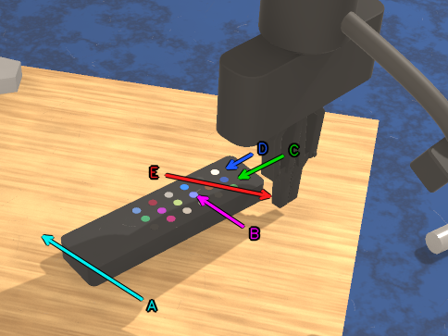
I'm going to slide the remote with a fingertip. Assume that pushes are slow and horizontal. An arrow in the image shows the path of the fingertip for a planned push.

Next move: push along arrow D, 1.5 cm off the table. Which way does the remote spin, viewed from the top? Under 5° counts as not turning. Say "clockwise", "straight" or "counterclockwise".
straight
